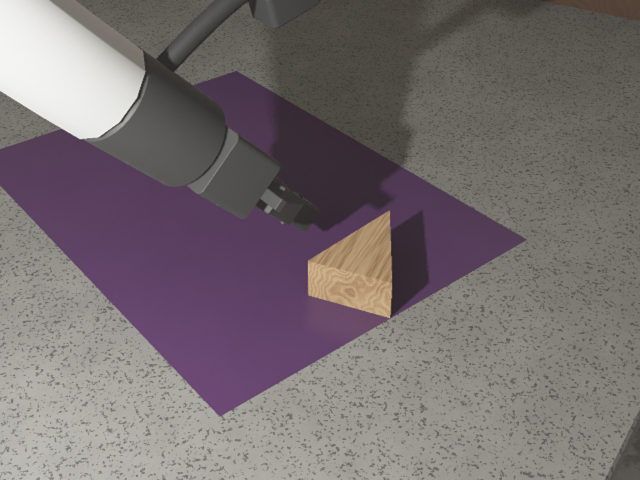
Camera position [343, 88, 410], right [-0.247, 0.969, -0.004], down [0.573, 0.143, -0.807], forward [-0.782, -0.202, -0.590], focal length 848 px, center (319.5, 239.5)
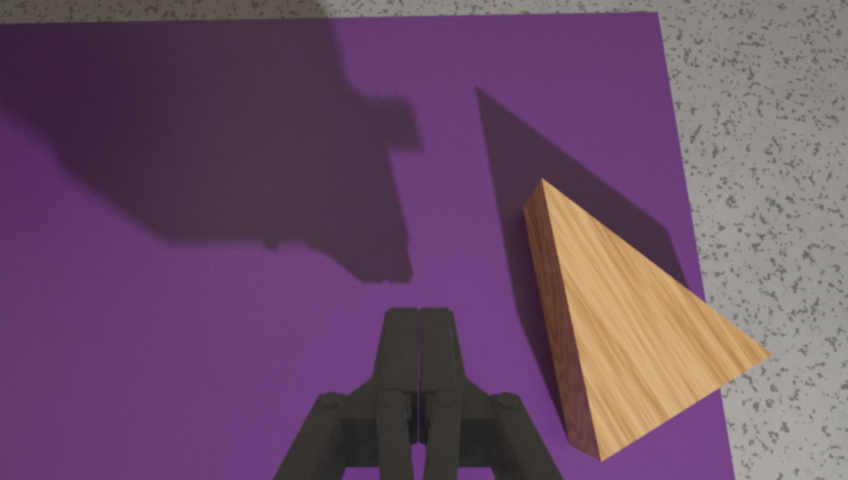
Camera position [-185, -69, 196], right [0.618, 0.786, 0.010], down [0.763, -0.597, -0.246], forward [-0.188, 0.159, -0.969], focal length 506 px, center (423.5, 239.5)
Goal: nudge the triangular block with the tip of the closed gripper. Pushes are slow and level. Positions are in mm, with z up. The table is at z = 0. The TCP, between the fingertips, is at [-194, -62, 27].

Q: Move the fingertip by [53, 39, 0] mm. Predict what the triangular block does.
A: It slides, and turns counterclockwise by about 30° (seen from above).
